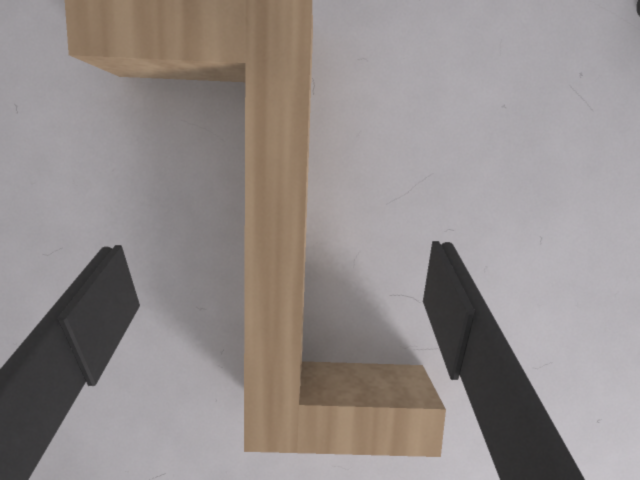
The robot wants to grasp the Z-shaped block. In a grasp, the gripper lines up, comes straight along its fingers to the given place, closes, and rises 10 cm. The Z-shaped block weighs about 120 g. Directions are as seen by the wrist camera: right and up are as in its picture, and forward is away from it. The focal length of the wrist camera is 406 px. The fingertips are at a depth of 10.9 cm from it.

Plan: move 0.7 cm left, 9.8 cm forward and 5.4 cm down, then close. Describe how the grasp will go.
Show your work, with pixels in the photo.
Open fingertips: [207, 364] and [362, 361]
Their height above the table: -1.6 cm
Way in: a finger hits the Z-shaped block at [389, 455].
Answer: A finger hits the Z-shaped block on the way in.
